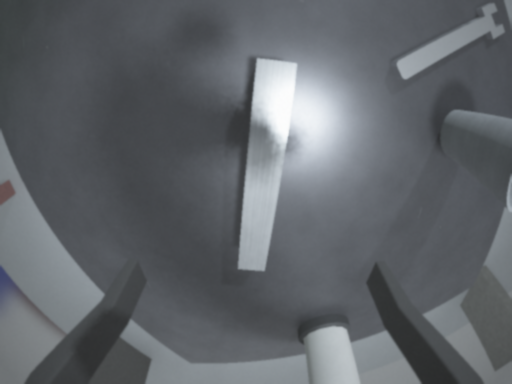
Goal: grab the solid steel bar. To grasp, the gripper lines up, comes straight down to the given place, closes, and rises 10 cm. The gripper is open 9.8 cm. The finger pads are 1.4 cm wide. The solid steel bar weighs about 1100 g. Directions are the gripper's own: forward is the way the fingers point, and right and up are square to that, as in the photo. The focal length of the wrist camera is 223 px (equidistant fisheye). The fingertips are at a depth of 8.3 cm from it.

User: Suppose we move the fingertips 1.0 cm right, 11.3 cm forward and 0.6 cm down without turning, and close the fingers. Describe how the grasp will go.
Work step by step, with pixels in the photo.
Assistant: Open fingertips: (211, 177) and (325, 178)
Their height above the table: 0.8 cm
Way in: clear.
The fingers overlap it by 2.4 cm from their tips.
Width at the pads: 2.5 cm
Once gripped, the pads press on it head-on.
Weight: about 1100 g
Center of mass: (261, 178), 0.3 cm horizontally from the middle of where it's gripped
The pads can hold that.
Answer: It's held firmly, and lifts cleanly.

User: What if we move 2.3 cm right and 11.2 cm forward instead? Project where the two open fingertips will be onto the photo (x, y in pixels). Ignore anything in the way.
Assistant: (225, 170) and (340, 172)

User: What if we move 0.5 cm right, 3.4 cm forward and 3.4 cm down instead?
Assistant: (186, 270) and (341, 270)

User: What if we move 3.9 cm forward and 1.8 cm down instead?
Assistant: (175, 244) and (337, 246)

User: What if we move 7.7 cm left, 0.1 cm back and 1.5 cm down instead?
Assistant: (51, 269) and (194, 300)

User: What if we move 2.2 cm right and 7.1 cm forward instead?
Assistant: (215, 194) and (357, 195)

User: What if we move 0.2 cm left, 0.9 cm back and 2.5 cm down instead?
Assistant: (150, 317) and (355, 320)

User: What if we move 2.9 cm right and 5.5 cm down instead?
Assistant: (221, 336) and (379, 325)

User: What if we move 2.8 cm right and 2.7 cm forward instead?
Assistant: (213, 236) and (394, 232)
